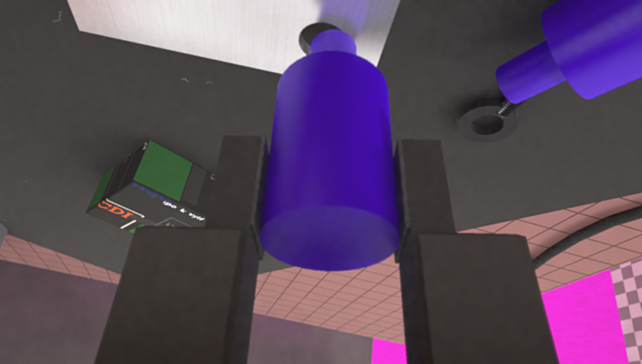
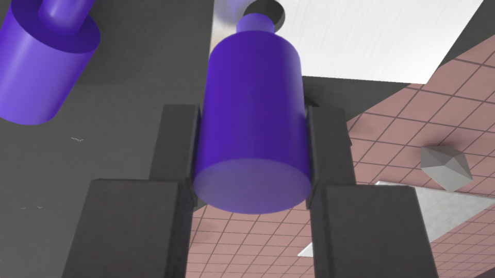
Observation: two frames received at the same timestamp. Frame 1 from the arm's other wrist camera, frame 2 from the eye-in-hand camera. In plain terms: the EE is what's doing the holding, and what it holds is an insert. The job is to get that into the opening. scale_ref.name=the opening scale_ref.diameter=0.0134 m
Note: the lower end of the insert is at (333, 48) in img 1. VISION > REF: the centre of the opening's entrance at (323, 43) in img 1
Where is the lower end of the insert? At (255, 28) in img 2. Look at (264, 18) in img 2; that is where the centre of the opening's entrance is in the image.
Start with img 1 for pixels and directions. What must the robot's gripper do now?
Swing the insert's tail end 5.7 degrees left and 5.1 degrees to the far side, pivoting on its tip. Shift the insert 2.8 mm left and 1.9 mm to the far side. Then slide it straight in.
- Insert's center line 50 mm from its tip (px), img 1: (329, 215)
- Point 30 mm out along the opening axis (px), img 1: (305, 133)
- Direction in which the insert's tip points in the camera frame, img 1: [0.03, -0.81, 0.58]
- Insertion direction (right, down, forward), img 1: [0.14, -0.85, 0.51]
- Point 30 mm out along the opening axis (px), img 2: (277, 82)
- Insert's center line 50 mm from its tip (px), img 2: (252, 167)
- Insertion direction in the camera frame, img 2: [-0.09, -0.77, 0.64]
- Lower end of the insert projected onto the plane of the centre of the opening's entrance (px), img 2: (254, 23)
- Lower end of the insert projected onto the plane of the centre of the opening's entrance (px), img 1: (334, 39)
